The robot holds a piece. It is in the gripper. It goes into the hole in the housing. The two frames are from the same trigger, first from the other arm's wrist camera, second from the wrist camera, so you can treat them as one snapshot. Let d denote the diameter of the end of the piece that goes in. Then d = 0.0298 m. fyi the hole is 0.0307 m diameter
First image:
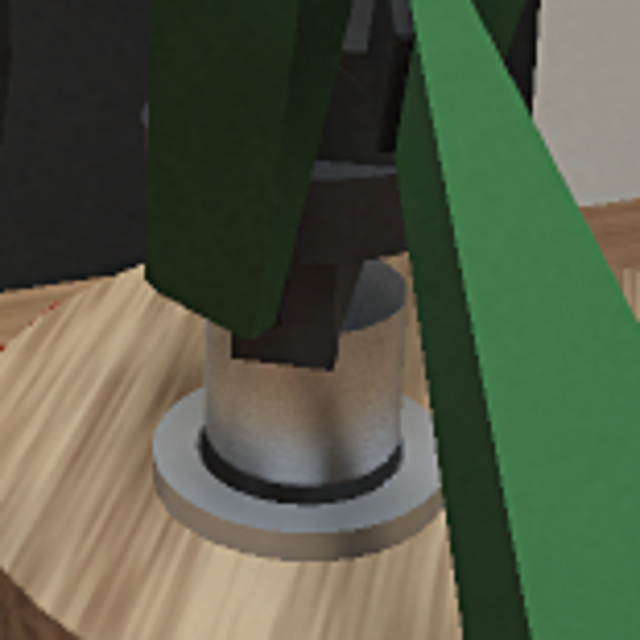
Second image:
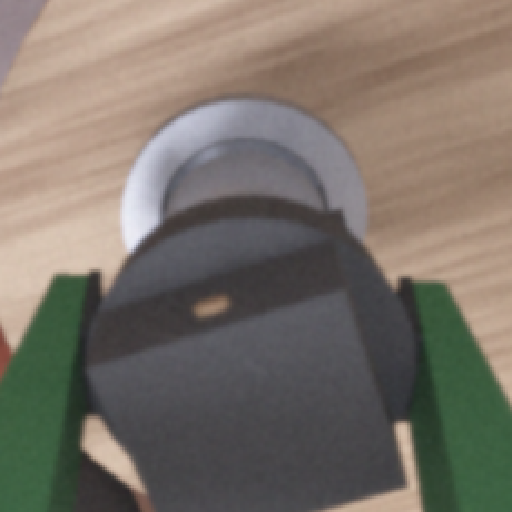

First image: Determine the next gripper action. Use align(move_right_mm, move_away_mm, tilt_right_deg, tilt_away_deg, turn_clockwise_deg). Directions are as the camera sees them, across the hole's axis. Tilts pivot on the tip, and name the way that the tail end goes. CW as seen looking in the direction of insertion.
align(-0.2, 0.0, 0, 0, 0)
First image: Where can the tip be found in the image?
(302, 433)
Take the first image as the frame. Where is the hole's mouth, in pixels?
(300, 444)
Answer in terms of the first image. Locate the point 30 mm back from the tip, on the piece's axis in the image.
(306, 256)
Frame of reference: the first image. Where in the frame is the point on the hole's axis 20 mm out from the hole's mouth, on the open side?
(302, 328)
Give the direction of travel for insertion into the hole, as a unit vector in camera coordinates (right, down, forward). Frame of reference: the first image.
[0.01, 0.94, 0.34]
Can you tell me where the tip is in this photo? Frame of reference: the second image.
(245, 226)
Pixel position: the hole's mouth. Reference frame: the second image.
(245, 221)
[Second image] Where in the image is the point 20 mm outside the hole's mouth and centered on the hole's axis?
(246, 267)
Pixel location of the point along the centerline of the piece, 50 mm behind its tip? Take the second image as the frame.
(250, 362)
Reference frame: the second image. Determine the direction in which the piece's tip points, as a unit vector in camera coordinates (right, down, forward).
[-0.01, -0.52, 0.86]
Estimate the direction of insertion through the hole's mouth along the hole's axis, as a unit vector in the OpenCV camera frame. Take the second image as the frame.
[-0.01, -0.51, 0.86]
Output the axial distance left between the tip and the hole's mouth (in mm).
1.9 mm
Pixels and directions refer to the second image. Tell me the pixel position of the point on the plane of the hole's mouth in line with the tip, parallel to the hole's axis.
(245, 221)
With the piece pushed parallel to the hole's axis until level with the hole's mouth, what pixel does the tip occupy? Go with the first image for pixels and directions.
(301, 444)
